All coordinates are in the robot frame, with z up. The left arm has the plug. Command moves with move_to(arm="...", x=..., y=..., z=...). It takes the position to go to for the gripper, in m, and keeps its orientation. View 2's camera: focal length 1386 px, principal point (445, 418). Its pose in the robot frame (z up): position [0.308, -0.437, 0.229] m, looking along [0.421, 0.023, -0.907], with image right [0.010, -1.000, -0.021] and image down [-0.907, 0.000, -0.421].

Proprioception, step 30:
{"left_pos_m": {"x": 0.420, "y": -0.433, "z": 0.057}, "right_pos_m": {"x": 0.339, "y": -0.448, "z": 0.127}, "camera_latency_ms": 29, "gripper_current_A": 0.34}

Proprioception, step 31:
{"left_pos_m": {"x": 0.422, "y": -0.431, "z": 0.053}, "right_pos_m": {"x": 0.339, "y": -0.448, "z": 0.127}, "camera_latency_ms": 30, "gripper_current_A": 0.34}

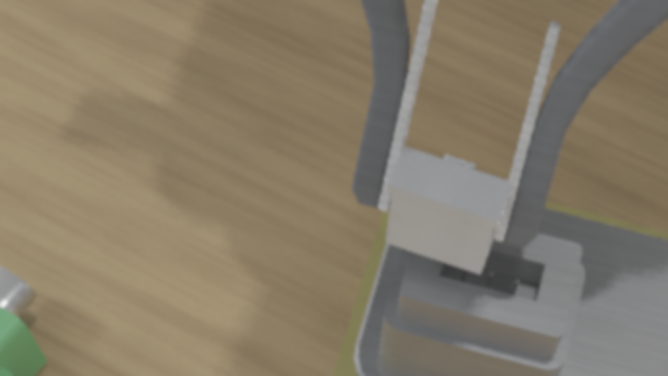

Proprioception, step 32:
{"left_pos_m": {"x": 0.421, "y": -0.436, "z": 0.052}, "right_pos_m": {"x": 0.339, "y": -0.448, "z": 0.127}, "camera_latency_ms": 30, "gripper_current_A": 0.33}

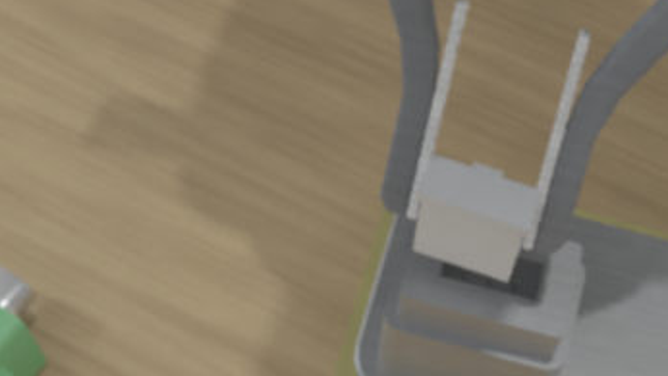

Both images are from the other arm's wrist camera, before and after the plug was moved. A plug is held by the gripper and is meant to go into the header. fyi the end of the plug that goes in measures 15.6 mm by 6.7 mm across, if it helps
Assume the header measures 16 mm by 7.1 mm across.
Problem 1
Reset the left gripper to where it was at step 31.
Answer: move_to(arm="left", x=0.422, y=-0.431, z=0.053)
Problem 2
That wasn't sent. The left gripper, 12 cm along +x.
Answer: move_to(arm="left", x=0.541, y=-0.436, z=0.052)
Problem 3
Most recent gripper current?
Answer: 0.33 A
